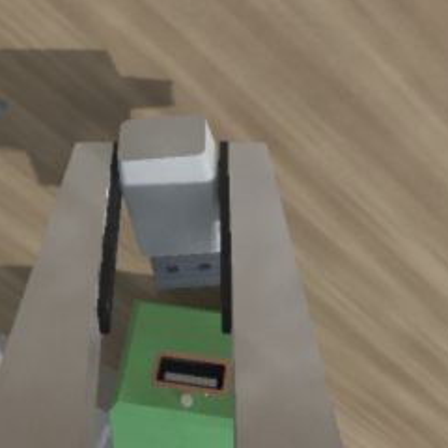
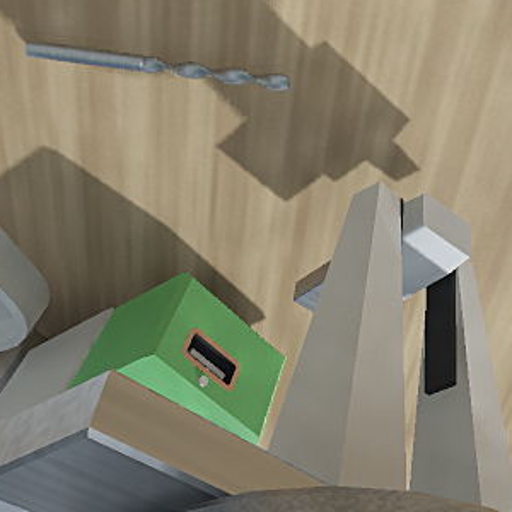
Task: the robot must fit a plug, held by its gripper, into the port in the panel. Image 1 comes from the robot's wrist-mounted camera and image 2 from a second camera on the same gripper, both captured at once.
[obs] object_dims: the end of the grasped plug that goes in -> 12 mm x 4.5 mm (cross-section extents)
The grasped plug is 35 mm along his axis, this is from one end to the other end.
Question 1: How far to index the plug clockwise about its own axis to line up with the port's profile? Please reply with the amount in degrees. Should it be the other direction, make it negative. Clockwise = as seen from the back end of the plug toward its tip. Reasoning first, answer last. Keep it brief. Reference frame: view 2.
Across its tip, its midline runs from (293, 291) to (339, 317)
Matched to the port, that would run from (294, 287) to (339, 321)
So it's rolled about 9° counterclockwise
Answer: 9
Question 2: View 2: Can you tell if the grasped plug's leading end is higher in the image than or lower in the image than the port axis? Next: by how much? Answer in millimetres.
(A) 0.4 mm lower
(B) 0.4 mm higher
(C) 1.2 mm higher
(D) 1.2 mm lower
C
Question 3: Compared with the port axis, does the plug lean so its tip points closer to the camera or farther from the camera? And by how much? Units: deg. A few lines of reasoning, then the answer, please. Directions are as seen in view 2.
If it were straight, the plug would be seen about 53° from end-on
It's seen about 49° from end-on
Its back end leans 53 - 49 = 4° closer to the camera, so its tip points farther from the camera
Answer: Farther, 4°
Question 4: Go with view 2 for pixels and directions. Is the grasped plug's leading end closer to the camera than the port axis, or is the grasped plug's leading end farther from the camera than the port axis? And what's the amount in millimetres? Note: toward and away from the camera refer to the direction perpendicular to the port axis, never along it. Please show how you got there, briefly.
View 2: tip at (317, 304), port at (212, 359)
View 1: tip at (193, 275), port at (191, 372)
Let g be the gap along the axis, d the offset away from view 2's camera, and s the offset downward in view 2
s ≈ -1.2 mm
In view 2 it looks 21.4 mm out along the axis: 0.7 g + 0.71 d = 21.4
In view 1 it looks 0.7 mm across the axis (right is positive): 0.73 d + 0.68 s = 0.7
Solving: g = 28.5 mm, d = 2.1 mm
Answer: Farther, 2.1 mm
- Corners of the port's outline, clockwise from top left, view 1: (160, 355), (226, 364), (222, 390), (155, 380)
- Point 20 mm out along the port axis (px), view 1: (190, 315)
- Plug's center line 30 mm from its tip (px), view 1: (167, 159)
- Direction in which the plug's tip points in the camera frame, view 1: [0.12, 0.77, 0.63]
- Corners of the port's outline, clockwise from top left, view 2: (195, 331), (236, 366), (228, 386), (185, 352)
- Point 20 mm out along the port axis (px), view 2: (282, 327)
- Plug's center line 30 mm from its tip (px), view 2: (427, 237)
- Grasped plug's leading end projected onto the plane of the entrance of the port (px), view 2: (216, 350)
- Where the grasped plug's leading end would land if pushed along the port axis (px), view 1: (194, 361)
